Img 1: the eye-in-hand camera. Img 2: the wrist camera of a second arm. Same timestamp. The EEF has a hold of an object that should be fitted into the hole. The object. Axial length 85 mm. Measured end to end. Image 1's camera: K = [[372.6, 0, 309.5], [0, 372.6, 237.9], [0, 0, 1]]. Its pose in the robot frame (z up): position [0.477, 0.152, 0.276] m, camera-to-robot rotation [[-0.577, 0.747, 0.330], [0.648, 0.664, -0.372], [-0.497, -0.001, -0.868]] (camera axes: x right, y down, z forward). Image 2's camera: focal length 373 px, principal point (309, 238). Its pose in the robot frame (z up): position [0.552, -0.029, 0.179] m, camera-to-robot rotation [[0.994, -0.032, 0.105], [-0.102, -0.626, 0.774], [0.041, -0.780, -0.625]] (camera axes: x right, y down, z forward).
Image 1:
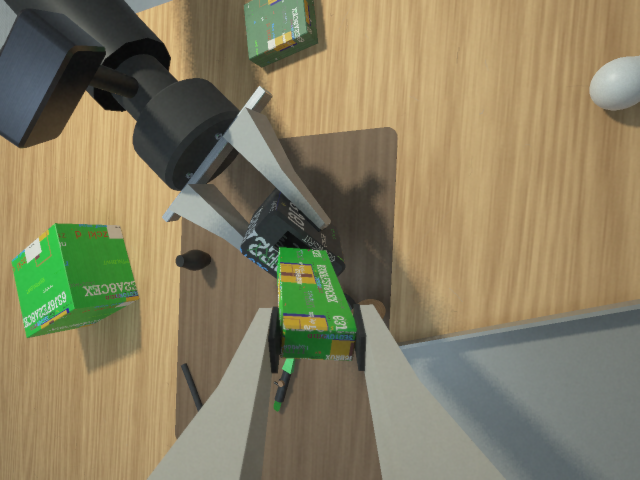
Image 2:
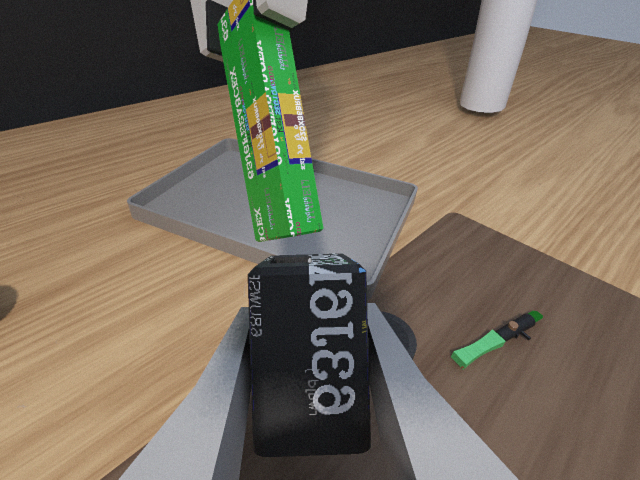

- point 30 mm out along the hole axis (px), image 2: (289, 176)
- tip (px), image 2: (288, 237)
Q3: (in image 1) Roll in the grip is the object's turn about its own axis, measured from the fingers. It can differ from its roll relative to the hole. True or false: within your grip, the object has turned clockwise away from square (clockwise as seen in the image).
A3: True
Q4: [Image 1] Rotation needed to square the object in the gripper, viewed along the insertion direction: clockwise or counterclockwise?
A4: Counterclockwise
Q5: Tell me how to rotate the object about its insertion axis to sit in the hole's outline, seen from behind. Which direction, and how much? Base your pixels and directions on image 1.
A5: Clockwise, 34 degrees
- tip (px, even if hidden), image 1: (301, 259)
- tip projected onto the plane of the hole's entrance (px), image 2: (288, 259)
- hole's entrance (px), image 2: (291, 259)
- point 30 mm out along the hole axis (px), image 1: (296, 278)
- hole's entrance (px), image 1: (297, 252)
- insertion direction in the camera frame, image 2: [0.03, 1.00, 0.02]
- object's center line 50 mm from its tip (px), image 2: (264, 101)
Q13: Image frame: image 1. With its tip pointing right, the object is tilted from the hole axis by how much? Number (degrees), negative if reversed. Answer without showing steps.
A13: -5
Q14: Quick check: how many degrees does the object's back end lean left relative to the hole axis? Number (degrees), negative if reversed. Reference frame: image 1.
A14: -5
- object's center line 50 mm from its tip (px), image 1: (309, 299)
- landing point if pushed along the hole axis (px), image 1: (301, 253)
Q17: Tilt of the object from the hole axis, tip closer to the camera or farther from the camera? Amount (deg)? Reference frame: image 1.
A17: farther, 7°
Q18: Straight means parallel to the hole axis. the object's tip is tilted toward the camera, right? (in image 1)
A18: no
